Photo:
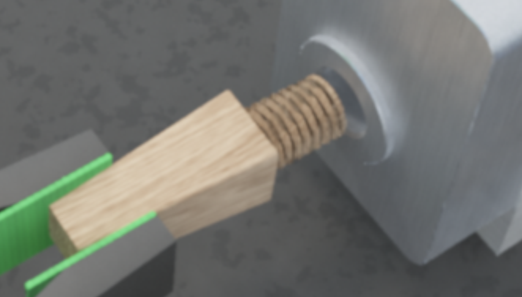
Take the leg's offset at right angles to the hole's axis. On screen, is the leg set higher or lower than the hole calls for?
higher
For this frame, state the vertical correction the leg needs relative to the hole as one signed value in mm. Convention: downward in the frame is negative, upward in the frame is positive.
-1.1 mm
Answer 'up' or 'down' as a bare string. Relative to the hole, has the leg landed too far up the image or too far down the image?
up
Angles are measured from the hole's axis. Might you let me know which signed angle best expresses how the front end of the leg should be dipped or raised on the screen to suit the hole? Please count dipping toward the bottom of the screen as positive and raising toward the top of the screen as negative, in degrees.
-2°
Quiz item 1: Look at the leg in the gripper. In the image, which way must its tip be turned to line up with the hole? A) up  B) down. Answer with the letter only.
A
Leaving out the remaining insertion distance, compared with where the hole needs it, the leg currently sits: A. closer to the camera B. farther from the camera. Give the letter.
B
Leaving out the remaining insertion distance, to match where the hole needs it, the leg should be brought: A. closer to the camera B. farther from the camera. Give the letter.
A
